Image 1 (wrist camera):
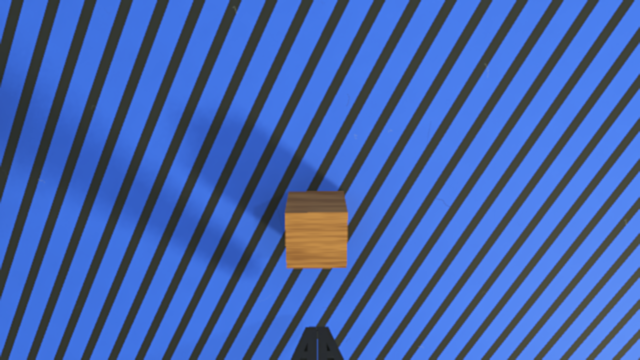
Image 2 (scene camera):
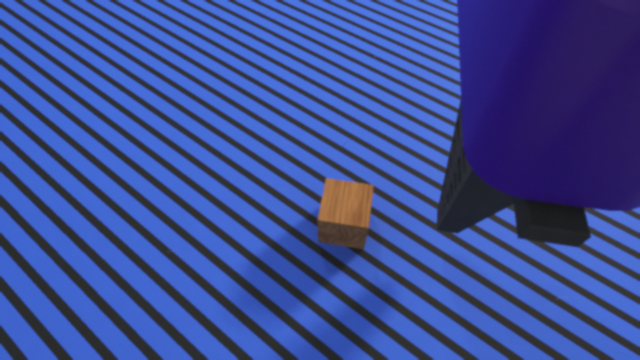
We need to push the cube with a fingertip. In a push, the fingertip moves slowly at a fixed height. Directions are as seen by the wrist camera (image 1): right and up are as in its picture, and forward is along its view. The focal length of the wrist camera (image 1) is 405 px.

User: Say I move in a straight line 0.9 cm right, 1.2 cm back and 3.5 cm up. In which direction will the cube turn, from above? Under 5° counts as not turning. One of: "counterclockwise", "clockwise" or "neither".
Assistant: counterclockwise
